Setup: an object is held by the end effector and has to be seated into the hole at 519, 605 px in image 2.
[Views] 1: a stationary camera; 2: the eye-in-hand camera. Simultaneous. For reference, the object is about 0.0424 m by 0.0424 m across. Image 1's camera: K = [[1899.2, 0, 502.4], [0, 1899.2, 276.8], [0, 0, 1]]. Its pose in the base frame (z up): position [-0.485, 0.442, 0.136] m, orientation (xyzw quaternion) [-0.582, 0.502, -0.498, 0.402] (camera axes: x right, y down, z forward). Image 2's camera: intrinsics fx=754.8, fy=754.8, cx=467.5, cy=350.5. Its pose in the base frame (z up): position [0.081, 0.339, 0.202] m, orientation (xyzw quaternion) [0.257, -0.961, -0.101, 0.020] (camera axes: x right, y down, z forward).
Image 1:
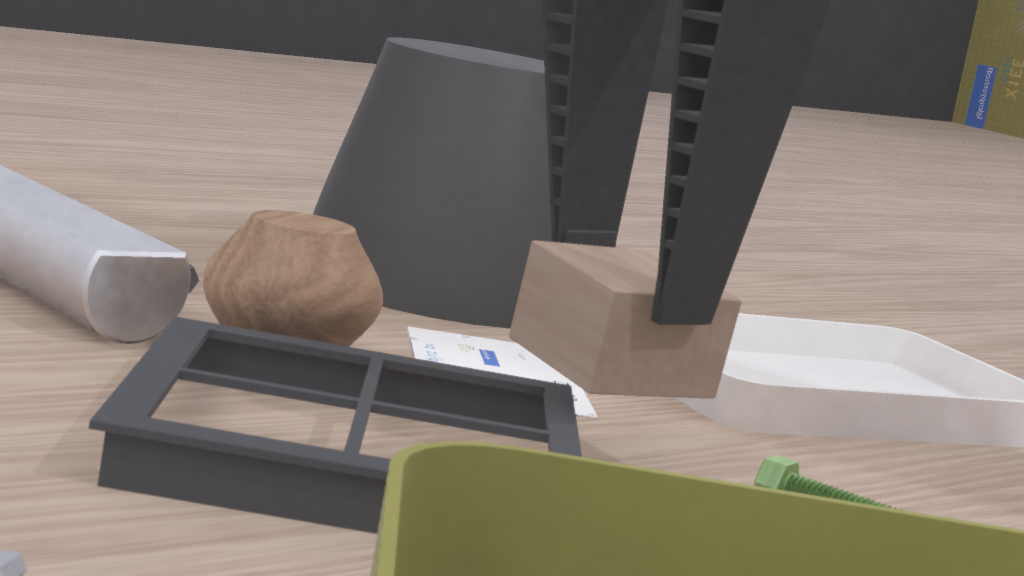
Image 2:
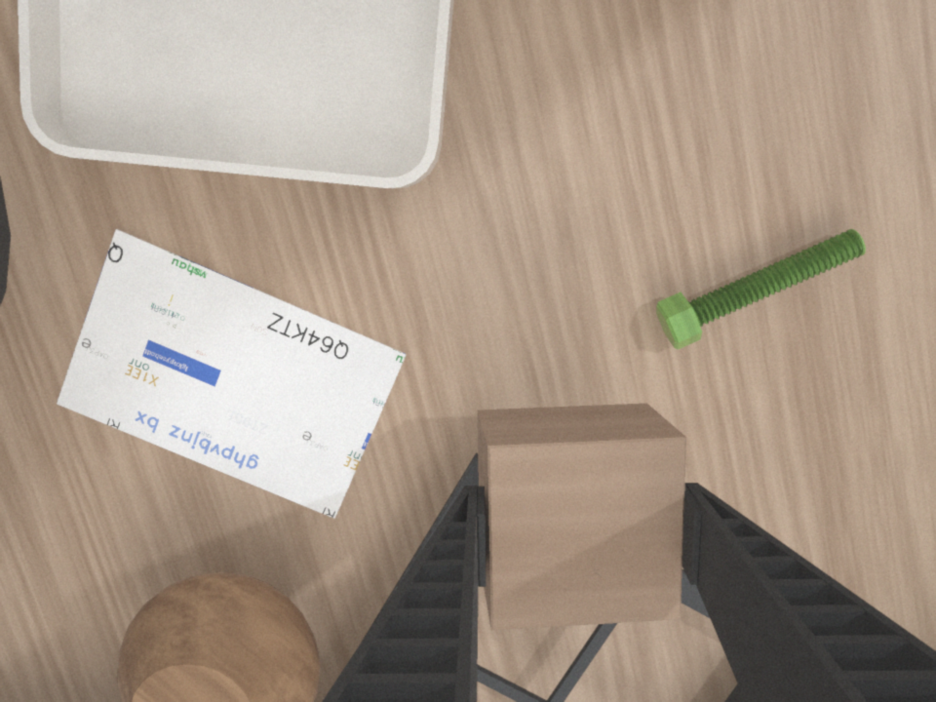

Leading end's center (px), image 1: (610, 368)
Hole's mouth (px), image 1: (462, 393)
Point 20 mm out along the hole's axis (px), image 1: (475, 322)
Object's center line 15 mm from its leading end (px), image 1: (623, 317)
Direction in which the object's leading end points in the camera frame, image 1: [-0.23, 0.94, 0.24]
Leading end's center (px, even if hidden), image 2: (562, 487)
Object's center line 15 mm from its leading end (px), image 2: (574, 510)
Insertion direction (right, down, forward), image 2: [0.01, -0.21, 0.98]
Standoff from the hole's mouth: 11 mm
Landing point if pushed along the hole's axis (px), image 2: (557, 470)
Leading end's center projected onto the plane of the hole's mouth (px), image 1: (602, 407)
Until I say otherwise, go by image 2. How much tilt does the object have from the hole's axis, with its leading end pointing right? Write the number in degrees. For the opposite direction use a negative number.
-4.7
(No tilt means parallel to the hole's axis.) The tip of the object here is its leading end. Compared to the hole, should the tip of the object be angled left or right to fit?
Right.
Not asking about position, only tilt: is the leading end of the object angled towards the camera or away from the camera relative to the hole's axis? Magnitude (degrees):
0.0°
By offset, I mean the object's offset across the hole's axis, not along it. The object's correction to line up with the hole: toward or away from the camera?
Away
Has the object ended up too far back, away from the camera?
No
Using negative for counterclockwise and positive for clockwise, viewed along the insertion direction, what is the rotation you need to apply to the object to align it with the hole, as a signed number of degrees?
+31.2°
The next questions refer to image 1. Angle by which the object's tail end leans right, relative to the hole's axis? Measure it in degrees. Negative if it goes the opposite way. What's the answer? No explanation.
3.2
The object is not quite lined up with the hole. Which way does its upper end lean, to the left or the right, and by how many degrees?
To the right, 3.2°
